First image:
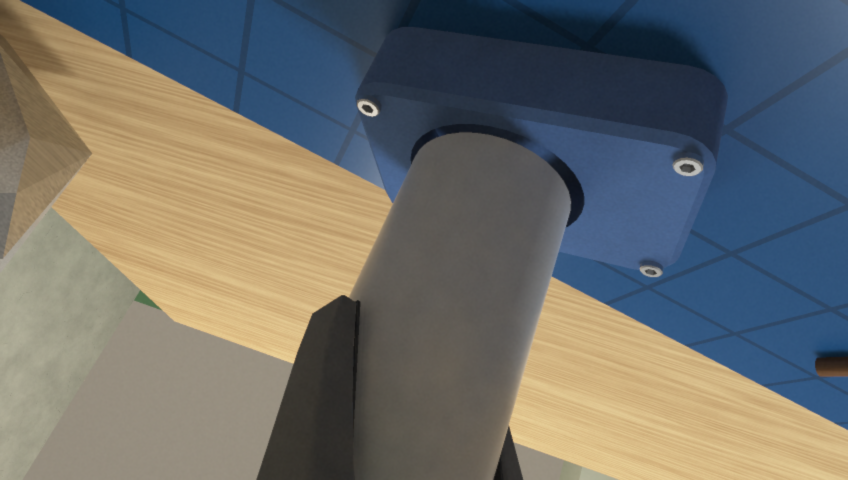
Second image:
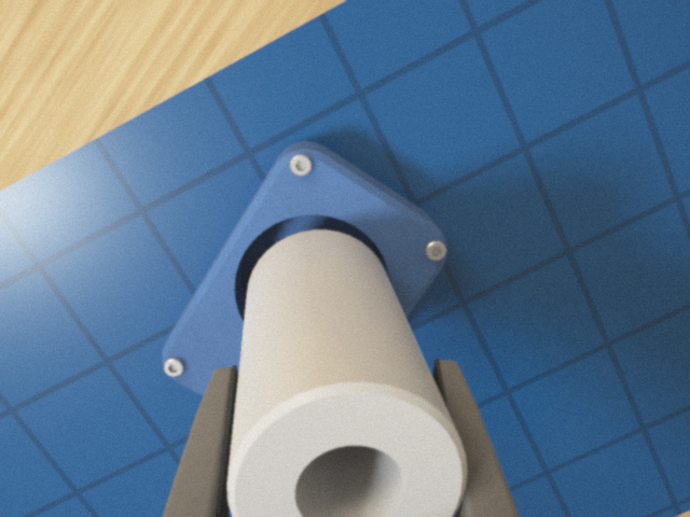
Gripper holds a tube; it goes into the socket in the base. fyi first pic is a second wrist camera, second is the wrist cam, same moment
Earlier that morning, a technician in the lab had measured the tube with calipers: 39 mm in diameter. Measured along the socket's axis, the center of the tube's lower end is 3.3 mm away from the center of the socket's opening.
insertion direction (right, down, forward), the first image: [0.34, -0.83, 0.44]
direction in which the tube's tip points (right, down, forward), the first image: [0.34, -0.79, 0.50]

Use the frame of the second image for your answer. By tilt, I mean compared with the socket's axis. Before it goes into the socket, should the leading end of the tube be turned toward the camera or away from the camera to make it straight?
away

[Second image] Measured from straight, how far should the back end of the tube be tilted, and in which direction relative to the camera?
3°, toward the camera

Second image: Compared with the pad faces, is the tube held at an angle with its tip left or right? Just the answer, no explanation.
left
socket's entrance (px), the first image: (494, 185)
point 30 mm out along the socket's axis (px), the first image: (454, 292)
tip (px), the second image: (318, 297)
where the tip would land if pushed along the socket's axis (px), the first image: (493, 180)
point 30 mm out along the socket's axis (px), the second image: (313, 335)
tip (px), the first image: (489, 191)

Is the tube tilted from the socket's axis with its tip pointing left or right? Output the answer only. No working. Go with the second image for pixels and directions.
left
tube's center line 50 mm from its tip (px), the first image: (417, 382)
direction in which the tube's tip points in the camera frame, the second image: [-0.10, -0.35, 0.93]
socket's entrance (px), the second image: (313, 290)
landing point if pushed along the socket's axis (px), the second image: (318, 293)

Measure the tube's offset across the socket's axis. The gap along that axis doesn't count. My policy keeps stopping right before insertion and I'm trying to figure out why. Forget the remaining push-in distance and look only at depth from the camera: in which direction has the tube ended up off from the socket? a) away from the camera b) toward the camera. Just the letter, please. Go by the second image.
a

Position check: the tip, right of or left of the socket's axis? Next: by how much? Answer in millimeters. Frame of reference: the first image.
left, 0.7 mm
